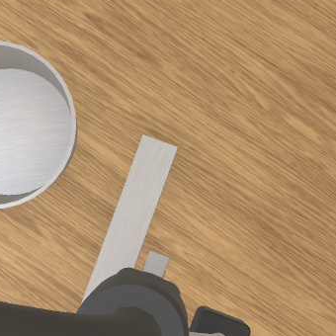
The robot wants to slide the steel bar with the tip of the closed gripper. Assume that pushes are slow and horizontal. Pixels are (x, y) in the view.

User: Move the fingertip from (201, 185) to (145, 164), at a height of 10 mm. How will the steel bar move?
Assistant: It slides, and turns counterclockwise by about 15° (seen from above).
